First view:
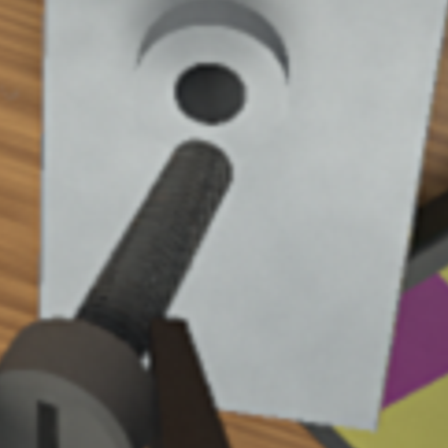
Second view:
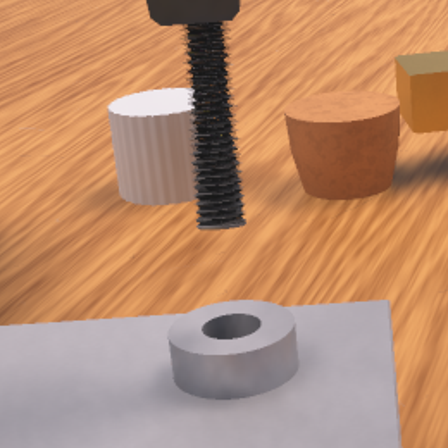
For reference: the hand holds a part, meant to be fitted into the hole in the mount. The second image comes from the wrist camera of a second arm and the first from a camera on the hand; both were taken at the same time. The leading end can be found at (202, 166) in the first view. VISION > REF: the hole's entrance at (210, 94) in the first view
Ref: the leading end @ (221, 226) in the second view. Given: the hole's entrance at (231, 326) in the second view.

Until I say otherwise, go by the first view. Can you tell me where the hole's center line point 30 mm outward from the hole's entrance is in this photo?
(189, 297)

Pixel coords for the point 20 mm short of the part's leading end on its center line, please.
(124, 308)

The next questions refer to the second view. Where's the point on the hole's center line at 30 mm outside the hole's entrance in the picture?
(204, 83)

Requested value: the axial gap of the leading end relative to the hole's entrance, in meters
0.013

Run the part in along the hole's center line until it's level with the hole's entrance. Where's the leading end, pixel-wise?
(233, 326)

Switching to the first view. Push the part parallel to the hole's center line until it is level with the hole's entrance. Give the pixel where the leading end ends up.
(210, 92)

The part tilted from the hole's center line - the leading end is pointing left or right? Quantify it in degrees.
13° right

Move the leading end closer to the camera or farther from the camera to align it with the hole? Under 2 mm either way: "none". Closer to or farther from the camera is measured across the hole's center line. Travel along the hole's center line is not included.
none
